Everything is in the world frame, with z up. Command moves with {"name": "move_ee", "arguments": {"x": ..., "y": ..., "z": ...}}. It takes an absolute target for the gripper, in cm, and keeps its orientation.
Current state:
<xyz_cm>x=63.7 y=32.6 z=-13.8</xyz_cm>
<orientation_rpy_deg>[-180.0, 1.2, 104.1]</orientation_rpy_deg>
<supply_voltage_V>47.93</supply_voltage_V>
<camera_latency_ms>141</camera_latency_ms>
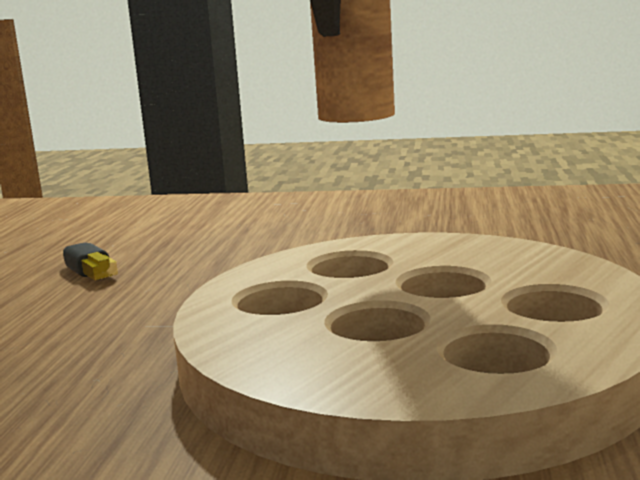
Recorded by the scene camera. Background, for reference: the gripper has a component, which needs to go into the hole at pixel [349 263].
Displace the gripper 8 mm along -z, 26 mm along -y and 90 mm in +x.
{"name": "move_ee", "arguments": {"x": 72.7, "y": 30.0, "z": -14.6}}
